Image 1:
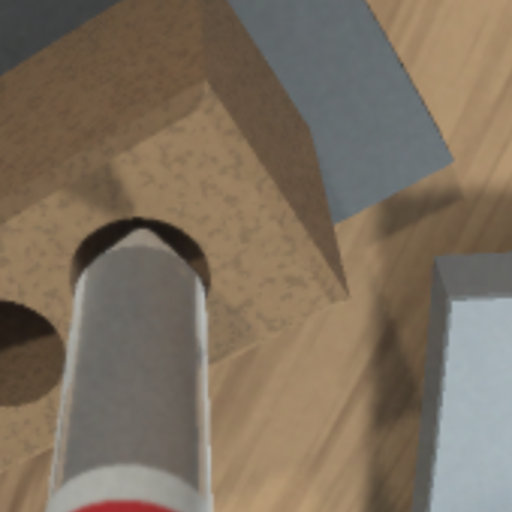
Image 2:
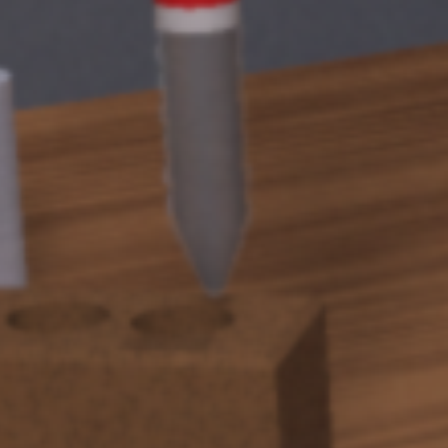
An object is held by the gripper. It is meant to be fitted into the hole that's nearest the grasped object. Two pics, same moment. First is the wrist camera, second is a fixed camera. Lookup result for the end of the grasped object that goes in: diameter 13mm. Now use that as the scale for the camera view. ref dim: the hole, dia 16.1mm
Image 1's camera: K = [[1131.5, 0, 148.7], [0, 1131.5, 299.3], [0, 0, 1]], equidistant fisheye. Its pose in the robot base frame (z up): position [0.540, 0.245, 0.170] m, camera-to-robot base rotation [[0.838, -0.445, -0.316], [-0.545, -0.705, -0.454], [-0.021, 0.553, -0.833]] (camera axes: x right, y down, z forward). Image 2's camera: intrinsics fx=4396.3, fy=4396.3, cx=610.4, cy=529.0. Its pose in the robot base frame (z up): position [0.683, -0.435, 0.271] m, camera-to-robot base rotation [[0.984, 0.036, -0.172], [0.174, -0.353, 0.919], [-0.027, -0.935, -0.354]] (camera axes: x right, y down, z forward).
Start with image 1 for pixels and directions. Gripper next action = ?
Shift the object 7 mm to the far side. Then push it straight in.
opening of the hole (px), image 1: (139, 279)
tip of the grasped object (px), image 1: (142, 241)
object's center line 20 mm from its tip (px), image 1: (137, 351)
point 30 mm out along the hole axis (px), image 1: (130, 455)
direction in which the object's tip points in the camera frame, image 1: [0.02, -0.55, 0.83]
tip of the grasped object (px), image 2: (215, 293)
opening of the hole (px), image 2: (182, 320)
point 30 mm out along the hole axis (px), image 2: (170, 132)
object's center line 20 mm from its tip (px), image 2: (207, 169)
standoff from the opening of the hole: 3 mm
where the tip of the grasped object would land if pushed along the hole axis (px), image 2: (216, 310)
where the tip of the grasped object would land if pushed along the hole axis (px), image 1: (143, 228)
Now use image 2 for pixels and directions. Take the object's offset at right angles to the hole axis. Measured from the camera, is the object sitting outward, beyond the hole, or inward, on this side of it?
Outward
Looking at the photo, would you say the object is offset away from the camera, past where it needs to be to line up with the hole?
Yes
